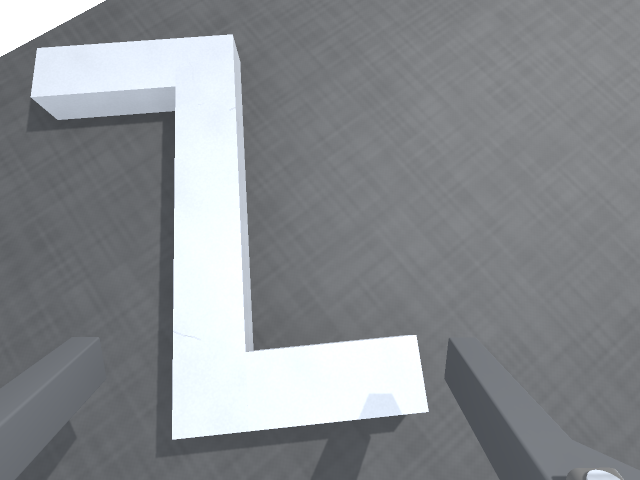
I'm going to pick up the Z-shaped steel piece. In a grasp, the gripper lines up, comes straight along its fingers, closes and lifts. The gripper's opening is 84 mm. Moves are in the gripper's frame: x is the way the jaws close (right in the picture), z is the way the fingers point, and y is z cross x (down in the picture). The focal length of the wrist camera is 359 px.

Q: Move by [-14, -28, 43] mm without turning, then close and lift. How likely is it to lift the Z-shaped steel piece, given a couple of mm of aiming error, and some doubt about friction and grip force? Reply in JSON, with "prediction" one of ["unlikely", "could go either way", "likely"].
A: {"prediction": "could go either way"}
